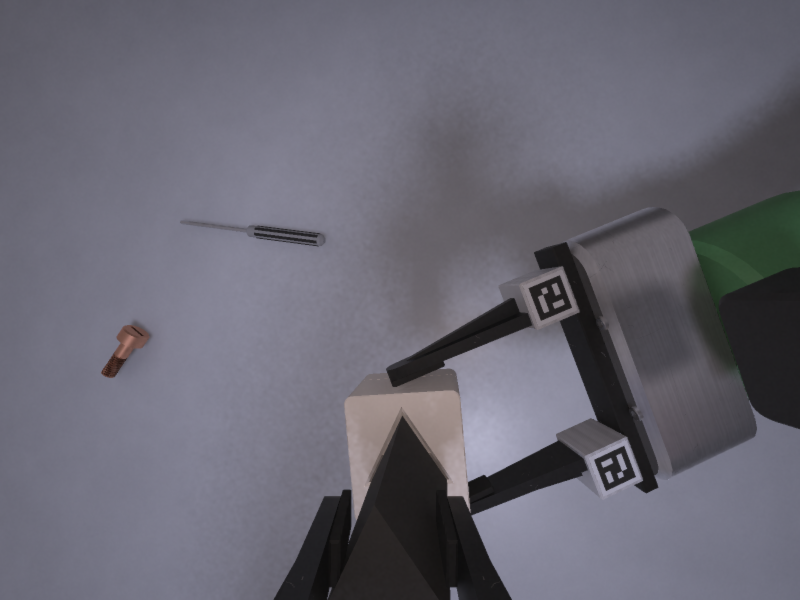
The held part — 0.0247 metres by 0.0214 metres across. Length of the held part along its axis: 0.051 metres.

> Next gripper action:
It's lined up and straight, so guide it straight in.
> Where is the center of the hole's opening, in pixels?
[406, 459]
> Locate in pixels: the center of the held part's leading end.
[406, 459]
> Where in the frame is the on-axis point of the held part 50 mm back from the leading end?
[381, 577]
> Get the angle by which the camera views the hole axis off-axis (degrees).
25 degrees
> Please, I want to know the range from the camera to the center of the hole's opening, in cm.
13.2 cm
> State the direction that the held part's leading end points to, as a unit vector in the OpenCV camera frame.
[0.11, -0.03, 0.99]
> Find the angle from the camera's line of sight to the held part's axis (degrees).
25 degrees
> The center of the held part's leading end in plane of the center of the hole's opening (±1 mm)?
Yes
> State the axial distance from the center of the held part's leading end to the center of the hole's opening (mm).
0.2 mm
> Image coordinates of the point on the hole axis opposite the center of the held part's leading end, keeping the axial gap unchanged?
[406, 459]
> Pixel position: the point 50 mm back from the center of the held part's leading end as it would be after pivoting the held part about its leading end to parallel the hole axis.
[381, 577]
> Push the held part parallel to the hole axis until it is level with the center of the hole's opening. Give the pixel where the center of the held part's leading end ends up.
[406, 459]
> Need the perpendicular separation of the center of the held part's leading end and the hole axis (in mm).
0.1 mm
